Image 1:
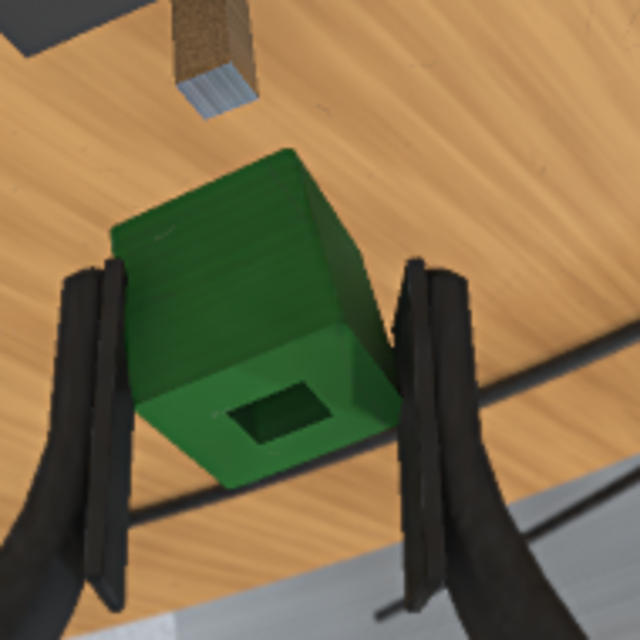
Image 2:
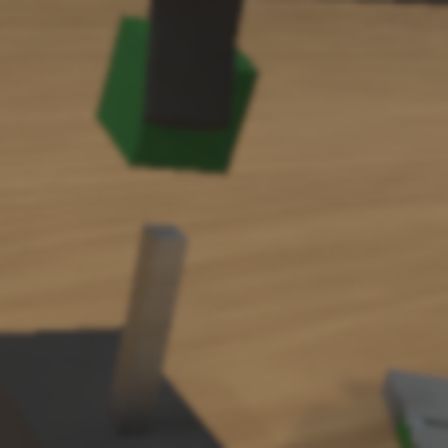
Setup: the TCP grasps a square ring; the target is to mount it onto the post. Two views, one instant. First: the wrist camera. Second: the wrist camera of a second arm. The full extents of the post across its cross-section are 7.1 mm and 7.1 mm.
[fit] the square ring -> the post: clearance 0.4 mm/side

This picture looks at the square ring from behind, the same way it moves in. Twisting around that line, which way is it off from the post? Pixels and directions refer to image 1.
Clockwise.
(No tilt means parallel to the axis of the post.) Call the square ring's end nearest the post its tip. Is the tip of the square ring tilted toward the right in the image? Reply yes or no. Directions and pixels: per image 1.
no
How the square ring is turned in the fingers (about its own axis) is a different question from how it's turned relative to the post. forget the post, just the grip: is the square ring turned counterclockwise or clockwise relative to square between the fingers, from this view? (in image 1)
counterclockwise
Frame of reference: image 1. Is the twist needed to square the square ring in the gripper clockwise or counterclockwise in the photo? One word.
clockwise
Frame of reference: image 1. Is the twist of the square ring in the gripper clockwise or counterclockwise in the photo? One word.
counterclockwise
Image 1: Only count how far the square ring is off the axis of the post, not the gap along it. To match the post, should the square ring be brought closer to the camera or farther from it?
Closer
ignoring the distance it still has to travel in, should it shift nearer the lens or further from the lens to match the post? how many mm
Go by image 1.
nearer the lens, 4.2 mm
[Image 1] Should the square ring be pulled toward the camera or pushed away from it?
pulled
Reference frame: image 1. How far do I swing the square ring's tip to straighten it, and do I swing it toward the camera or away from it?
5.3°, toward the camera
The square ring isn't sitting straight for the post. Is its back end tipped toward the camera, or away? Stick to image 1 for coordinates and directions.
Toward
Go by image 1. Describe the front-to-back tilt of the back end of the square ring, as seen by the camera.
Leaning toward the camera
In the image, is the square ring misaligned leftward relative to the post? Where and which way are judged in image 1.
No
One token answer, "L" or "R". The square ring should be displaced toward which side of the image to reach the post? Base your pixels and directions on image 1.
L
